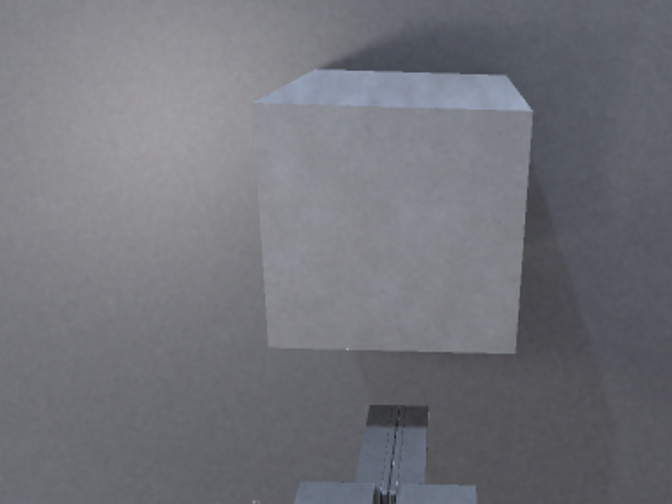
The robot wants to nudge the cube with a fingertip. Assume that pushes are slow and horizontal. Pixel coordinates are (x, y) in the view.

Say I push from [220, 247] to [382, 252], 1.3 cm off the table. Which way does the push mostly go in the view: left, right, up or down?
right

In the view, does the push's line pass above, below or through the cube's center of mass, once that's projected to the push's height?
Below it

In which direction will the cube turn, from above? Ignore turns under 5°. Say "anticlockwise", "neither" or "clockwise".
anticlockwise
